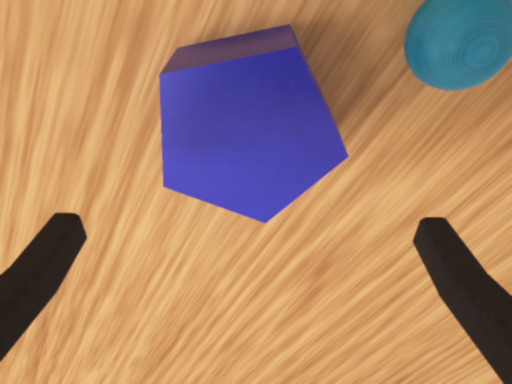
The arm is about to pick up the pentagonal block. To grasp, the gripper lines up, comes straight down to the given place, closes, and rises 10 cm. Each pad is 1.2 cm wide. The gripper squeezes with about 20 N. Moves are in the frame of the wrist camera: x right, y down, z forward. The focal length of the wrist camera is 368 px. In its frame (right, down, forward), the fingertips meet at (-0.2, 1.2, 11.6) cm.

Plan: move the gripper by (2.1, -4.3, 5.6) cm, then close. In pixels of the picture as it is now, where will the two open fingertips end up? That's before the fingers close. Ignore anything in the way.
(184, 123) and (407, 126)

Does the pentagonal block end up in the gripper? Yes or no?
No
